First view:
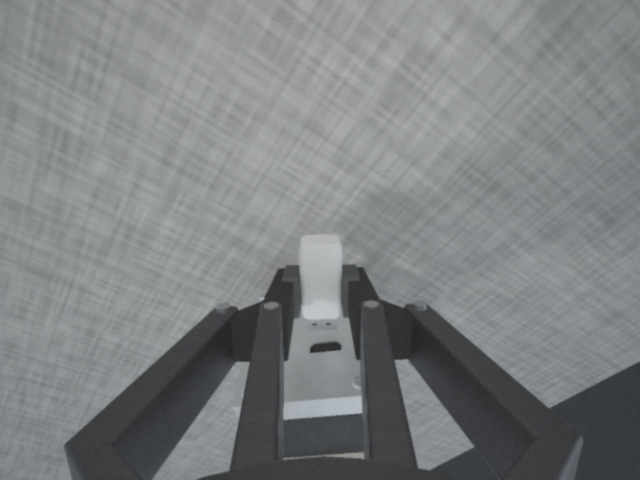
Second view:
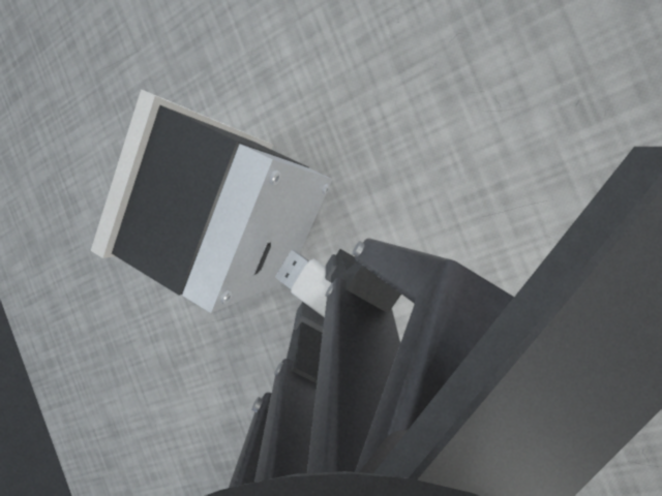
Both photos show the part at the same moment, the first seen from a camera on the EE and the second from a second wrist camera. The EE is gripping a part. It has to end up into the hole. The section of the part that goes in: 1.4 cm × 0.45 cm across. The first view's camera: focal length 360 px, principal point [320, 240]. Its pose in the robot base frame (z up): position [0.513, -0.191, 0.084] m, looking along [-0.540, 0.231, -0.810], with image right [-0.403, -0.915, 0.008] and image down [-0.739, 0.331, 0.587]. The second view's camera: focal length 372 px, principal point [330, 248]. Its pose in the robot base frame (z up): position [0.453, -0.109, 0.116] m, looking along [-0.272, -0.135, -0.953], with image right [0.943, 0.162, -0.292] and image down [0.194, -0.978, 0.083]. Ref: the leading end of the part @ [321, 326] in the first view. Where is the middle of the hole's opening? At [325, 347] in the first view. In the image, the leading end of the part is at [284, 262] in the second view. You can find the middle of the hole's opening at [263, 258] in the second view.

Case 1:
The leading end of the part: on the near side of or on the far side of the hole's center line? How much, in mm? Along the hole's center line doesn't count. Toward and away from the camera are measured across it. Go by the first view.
far side, 6 mm

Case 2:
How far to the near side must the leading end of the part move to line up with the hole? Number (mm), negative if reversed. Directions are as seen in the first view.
6

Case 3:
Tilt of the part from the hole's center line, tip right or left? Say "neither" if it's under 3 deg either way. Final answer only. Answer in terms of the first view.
left

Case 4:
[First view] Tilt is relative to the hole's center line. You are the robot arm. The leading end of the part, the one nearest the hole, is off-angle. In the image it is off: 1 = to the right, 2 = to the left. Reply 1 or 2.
2

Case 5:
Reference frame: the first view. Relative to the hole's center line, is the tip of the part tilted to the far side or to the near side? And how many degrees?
far side, 1 deg
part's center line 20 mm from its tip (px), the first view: [321, 295]
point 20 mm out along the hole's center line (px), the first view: [319, 317]
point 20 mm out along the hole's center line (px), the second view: [305, 281]
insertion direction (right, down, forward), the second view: [-0.86, -0.45, 0.23]
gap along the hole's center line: 7 mm
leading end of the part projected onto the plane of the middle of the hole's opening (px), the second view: [270, 255]
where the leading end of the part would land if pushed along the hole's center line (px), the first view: [323, 336]
